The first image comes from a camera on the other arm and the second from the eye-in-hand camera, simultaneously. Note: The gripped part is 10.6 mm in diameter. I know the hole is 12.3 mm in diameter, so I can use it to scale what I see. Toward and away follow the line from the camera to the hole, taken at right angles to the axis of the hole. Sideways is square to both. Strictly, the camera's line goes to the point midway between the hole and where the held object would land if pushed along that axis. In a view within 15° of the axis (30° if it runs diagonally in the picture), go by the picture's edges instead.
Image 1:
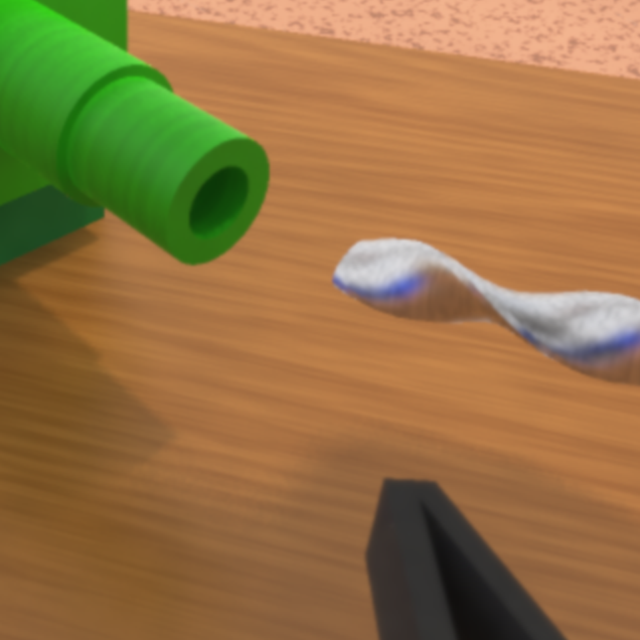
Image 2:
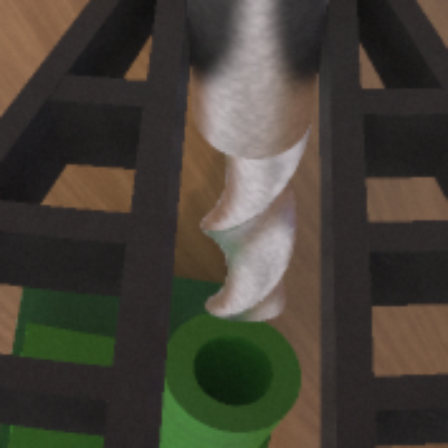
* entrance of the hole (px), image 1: (219, 203)
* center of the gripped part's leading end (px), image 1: (350, 263)
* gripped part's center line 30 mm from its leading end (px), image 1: (571, 326)
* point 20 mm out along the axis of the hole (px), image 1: (318, 266)
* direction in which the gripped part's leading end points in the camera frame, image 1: [-0.79, -0.27, 0.55]
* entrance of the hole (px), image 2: (233, 370)
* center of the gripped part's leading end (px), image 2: (245, 305)
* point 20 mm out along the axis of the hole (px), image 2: (269, 314)
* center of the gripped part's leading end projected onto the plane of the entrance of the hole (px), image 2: (207, 368)
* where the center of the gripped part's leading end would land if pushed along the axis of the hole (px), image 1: (238, 192)

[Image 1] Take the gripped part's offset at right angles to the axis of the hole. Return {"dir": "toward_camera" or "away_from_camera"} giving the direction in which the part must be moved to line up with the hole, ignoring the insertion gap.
{"dir": "toward_camera"}

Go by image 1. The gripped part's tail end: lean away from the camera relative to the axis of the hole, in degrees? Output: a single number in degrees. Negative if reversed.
5

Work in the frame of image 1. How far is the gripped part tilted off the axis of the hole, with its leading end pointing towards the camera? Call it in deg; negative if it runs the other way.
5

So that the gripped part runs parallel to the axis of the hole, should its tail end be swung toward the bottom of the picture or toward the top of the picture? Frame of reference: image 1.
down
